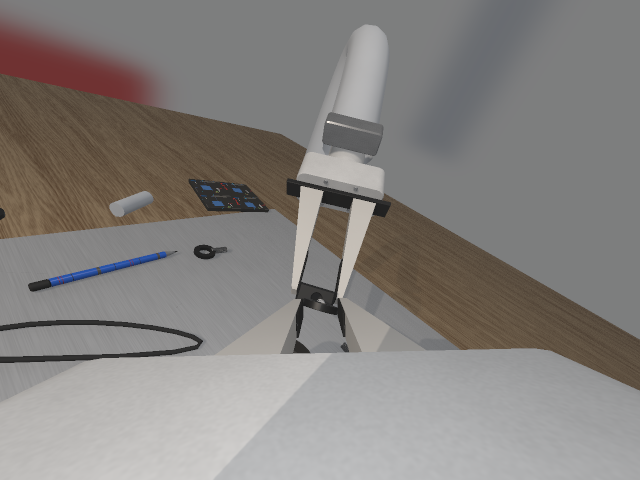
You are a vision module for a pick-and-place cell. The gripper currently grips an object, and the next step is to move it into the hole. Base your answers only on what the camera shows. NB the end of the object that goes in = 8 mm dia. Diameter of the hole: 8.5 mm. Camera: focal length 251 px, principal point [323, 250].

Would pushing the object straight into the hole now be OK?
Not yet. Shift the object 3.3 mm left and 4.5 mm up in the image. Then guide it straight in.
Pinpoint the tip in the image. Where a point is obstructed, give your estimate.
[320, 304]
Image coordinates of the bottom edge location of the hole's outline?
[316, 303]
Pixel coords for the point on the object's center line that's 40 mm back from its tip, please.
[320, 307]
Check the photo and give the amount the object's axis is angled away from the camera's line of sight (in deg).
3 deg
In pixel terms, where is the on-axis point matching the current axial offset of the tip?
[316, 298]
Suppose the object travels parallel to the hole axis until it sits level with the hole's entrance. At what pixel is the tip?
[320, 303]
